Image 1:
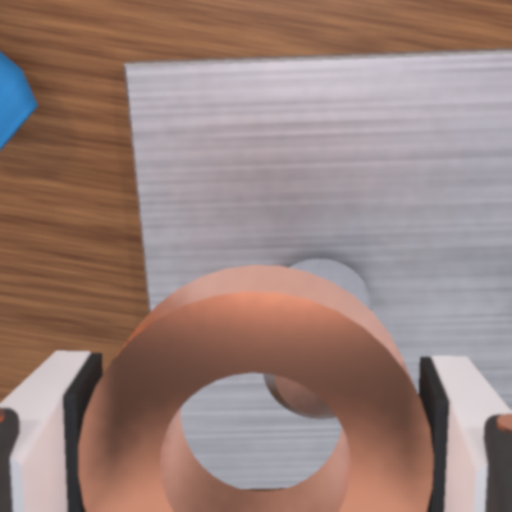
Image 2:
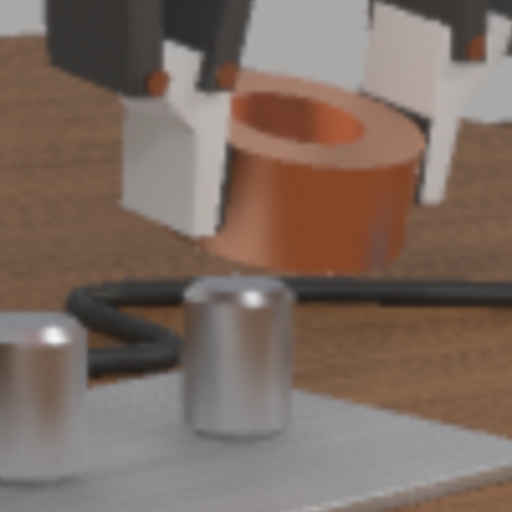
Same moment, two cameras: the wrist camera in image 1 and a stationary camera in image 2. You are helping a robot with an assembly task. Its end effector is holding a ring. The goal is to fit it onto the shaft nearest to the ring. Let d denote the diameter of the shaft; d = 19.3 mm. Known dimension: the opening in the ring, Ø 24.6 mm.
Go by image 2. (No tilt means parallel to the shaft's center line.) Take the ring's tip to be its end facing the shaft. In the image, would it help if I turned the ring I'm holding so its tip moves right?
Yes

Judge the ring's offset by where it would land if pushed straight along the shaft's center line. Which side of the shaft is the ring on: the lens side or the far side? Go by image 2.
the far side

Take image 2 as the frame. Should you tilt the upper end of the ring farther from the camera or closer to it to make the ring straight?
farther

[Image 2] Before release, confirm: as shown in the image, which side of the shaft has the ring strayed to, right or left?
Right
